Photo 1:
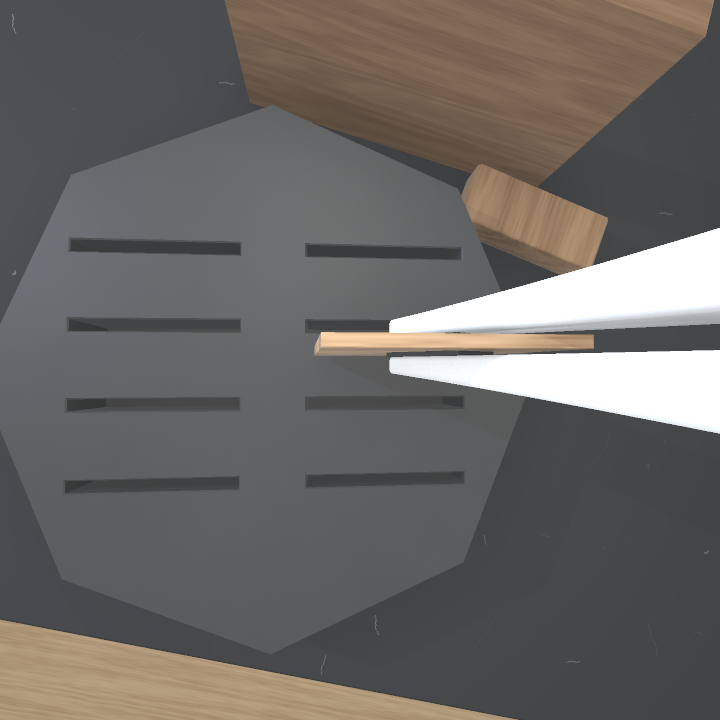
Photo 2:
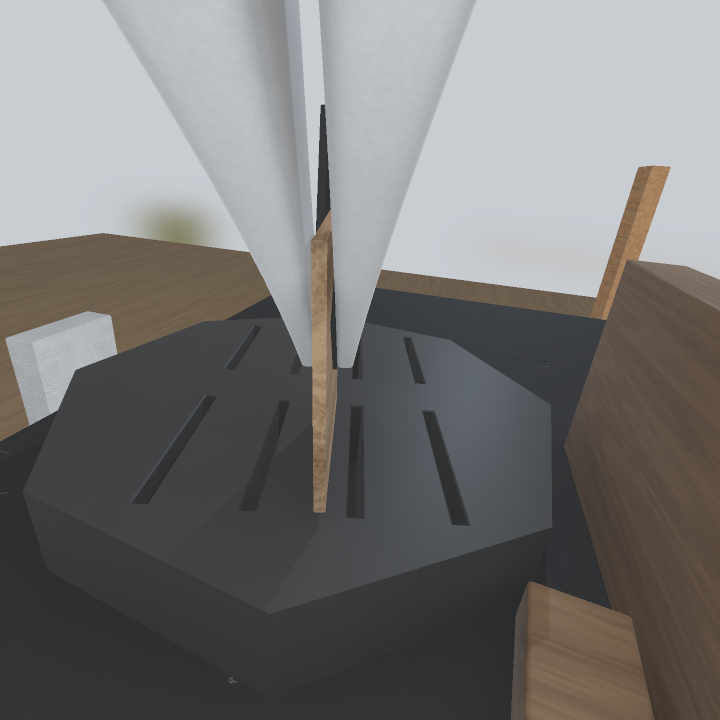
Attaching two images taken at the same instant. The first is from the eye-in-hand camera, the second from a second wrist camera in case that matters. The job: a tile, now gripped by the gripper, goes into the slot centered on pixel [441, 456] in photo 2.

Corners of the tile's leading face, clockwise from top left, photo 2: (328, 398), (336, 398), (325, 513), (313, 512)
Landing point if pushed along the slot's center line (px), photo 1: (392, 351)
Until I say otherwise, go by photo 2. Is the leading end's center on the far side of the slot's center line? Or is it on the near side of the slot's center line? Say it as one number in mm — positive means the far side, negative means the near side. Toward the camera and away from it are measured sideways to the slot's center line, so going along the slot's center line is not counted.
-7.2
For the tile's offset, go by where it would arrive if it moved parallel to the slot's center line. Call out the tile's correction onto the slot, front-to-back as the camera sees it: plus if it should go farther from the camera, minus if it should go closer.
+7.2 mm
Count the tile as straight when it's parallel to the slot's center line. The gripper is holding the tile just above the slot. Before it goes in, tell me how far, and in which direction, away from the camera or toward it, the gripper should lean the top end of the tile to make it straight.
2 degrees, away from the camera
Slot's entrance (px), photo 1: (385, 251)
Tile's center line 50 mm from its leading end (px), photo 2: (328, 294)
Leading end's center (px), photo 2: (327, 444)
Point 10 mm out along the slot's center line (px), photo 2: (446, 431)
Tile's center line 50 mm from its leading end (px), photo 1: (434, 345)
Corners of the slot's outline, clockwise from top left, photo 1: (306, 244), (461, 248), (461, 259), (306, 255)
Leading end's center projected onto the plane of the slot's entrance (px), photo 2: (326, 452)
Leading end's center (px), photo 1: (393, 351)
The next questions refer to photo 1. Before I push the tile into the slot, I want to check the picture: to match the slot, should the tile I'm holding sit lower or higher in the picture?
higher
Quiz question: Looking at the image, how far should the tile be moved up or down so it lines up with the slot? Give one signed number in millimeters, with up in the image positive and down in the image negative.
+38.0 mm
